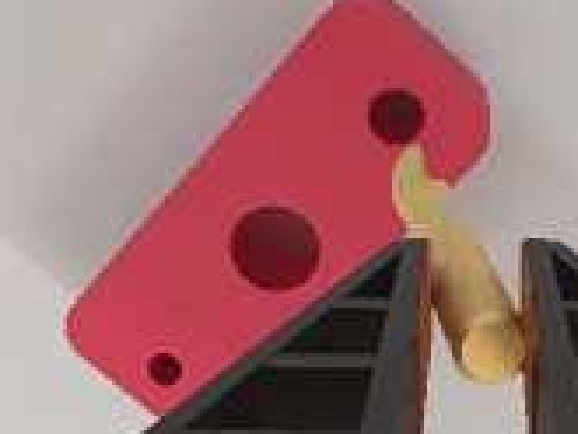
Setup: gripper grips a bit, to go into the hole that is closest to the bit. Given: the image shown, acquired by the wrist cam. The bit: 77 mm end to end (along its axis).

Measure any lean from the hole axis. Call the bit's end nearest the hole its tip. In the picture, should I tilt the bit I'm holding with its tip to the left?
No

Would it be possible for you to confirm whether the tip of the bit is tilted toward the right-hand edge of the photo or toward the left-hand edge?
It is tilted toward the left-hand edge.

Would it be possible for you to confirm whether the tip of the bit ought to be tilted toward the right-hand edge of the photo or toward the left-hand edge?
It ought to be tilted toward the right-hand edge.

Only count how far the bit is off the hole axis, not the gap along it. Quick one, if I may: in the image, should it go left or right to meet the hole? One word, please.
left

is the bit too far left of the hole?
no

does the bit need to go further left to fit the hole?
yes
